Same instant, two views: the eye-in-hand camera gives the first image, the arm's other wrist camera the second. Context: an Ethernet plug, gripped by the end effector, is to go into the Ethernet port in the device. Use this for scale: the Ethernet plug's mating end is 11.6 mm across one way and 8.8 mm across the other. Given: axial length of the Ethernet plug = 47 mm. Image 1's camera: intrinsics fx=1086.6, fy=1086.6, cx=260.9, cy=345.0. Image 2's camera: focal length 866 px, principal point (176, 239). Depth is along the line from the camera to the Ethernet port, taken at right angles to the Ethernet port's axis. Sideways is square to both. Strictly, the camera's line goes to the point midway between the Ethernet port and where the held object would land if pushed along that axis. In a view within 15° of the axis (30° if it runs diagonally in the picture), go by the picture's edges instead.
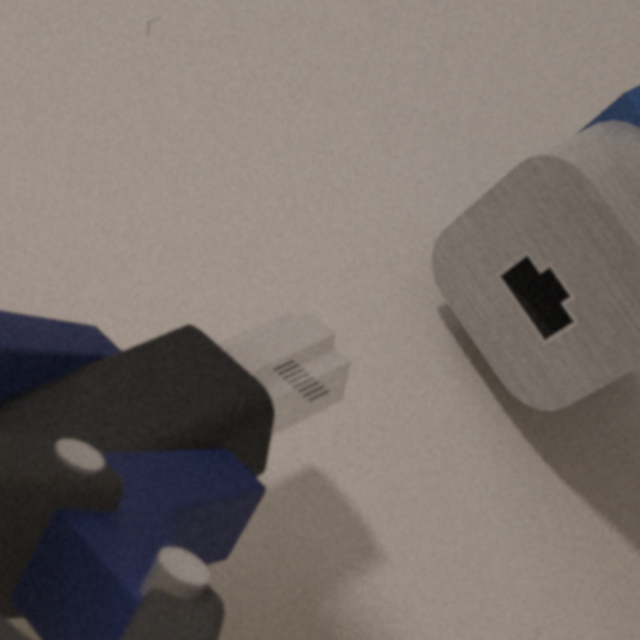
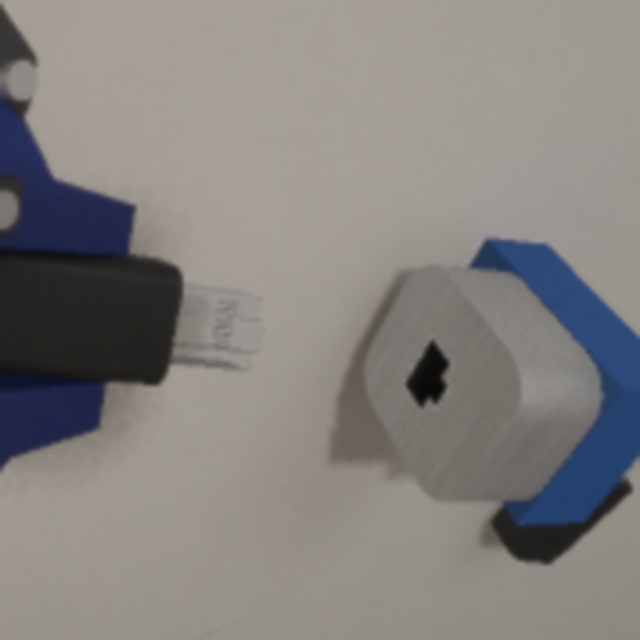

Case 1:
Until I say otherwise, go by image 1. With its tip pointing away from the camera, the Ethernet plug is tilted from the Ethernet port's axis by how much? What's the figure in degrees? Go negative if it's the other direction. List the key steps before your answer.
Tip at (317, 355)
30 mm back along its center line: (123, 446)
If it were straight, that would be at (131, 460)
The difference has a component of 0.4 px away from the camera
At about 3.78 px/mm, that's 0.4 / 3.78 = 0.1 mm
Its tail end leans asin(0.1 / 30) = 0° that way
=> 0
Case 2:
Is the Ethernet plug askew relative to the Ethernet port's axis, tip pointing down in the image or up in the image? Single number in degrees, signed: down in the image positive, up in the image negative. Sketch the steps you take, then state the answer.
Tip at (317, 355)
30 mm back along its center line: (123, 446)
If it were straight, that would be at (131, 460)
The difference has a component of 16.9 px up in the image
At about 8.8 px/mm, that's 16.9 / 8.8 = 1.9 mm
Its tail end leans asin(1.9 / 30) = 4° that way, so its tip points down in the image
=> +4
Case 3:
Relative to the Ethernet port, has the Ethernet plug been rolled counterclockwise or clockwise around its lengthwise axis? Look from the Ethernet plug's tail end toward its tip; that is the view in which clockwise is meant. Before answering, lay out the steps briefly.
Across its tip, its midline runs from (288, 330) to (348, 380)
Matched to the Ethernet port, that would run from (295, 316) to (340, 393)
So it's rolled about 30° counterclockwise
=> counterclockwise
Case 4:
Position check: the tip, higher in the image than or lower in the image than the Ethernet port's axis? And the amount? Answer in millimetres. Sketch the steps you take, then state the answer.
Tip at (317, 355), Ethernet port at (536, 298)
Gap along the axis ≈ 40.1 mm
Pushed straight in, it lands at (506, 247)
Its miss has a component of 59.0 px up in the image
Scale that way ≈ 6.72 px/mm
Offset = 59.0 / 6.72 = 8.8 mm
=> higher, 8.8 mm
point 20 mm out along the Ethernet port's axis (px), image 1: (451, 351)
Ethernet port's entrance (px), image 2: (426, 374)
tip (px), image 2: (246, 330)
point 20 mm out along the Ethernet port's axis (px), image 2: (332, 370)
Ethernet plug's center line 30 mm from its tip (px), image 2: (63, 309)
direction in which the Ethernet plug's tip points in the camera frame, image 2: [0.90, 0.14, 0.41]
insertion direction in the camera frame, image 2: [0.92, 0.09, 0.37]
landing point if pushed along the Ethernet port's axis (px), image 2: (451, 342)
